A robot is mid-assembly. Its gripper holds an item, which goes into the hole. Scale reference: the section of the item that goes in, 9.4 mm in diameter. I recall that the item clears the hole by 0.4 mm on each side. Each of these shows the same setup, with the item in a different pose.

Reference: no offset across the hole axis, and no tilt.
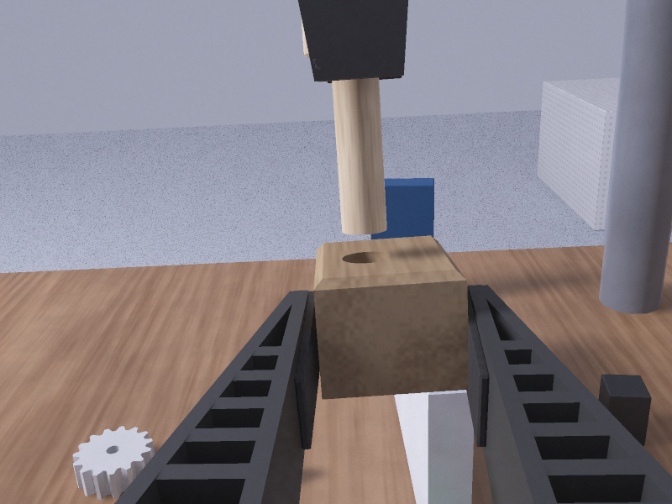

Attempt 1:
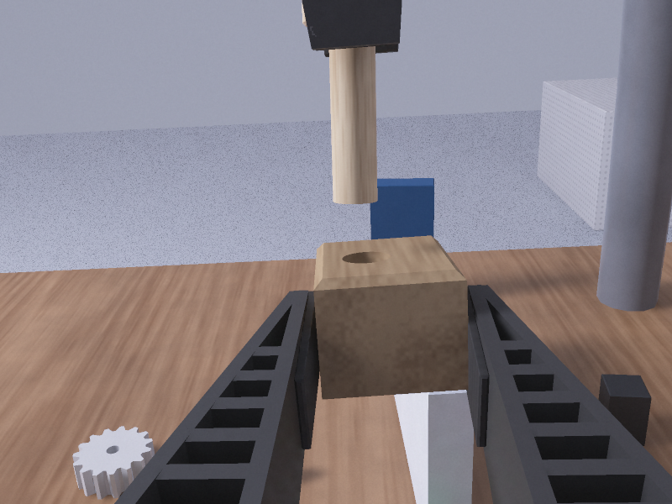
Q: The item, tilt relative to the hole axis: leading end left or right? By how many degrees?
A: 2.4° left
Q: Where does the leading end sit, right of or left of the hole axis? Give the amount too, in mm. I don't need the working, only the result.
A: 2 mm left
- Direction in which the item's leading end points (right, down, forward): [0.03, 0.98, 0.22]

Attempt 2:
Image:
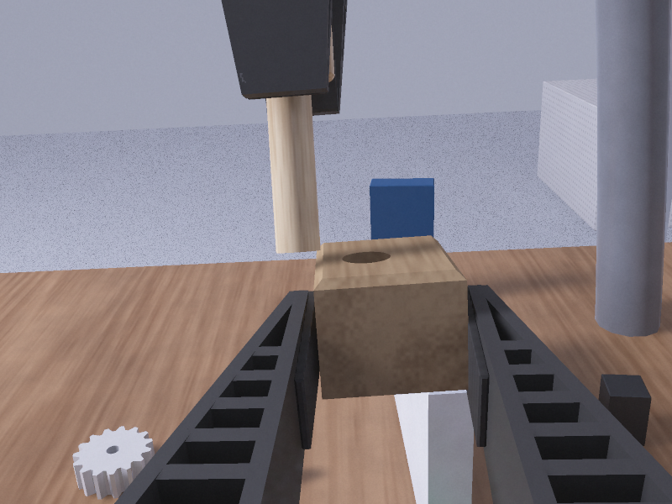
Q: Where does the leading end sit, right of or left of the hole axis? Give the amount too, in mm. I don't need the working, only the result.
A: 14 mm left
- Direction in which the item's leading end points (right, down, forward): [0.06, 1.00, 0.04]

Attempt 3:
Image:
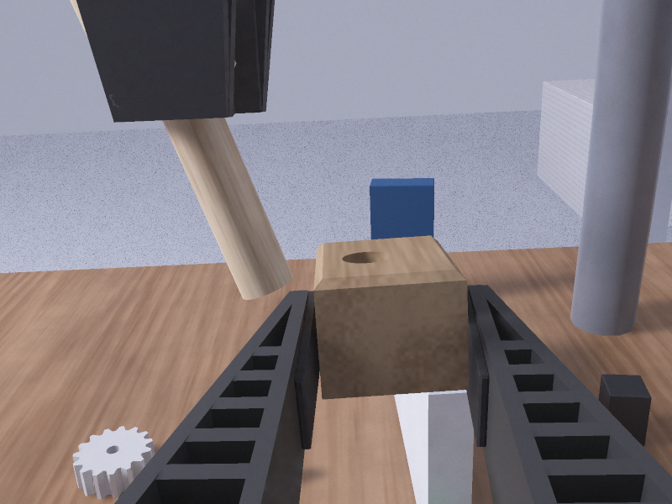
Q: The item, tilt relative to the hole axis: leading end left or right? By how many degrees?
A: 17.8° right
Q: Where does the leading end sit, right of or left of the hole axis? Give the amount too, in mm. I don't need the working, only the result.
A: 19 mm left
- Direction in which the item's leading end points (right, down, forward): [0.37, 0.90, 0.24]

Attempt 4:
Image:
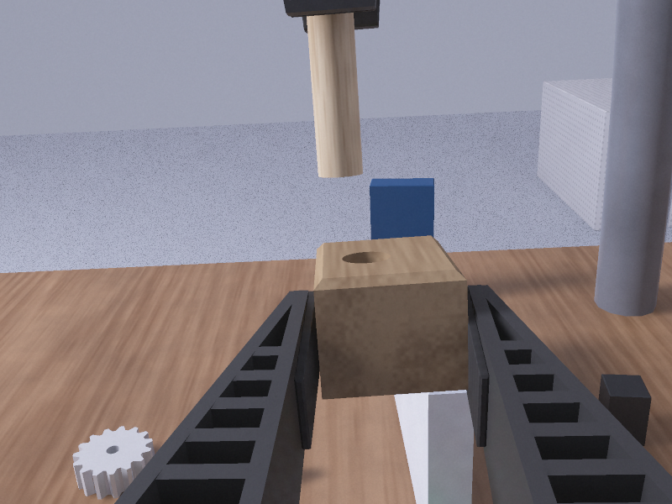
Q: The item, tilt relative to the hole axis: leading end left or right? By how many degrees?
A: 0.0°
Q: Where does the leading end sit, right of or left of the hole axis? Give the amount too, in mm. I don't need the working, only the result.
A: 4 mm left
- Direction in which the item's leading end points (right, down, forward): [0.07, 0.97, 0.22]
